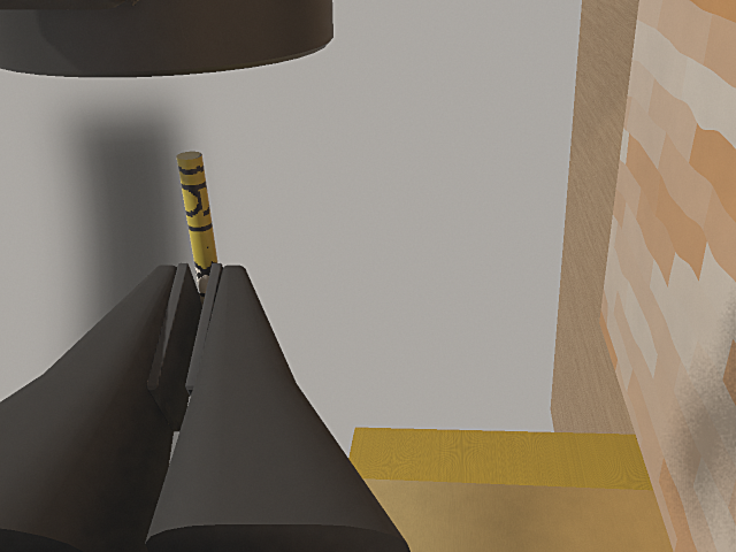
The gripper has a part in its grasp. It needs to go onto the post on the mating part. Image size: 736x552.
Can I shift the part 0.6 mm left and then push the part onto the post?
No. That move goes the wrong way. Move the part 0.6 mm right. Then guide it straight on.
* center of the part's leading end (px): (167, 43)
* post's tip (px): (189, 155)
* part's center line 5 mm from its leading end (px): (161, 6)
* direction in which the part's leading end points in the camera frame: [0.00, 0.86, 0.50]
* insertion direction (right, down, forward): [0.00, 0.86, 0.51]
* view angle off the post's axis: 72°
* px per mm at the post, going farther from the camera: 1.9
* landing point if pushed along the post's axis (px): (185, 155)
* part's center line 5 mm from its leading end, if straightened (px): (161, 6)
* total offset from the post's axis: 0.6 mm
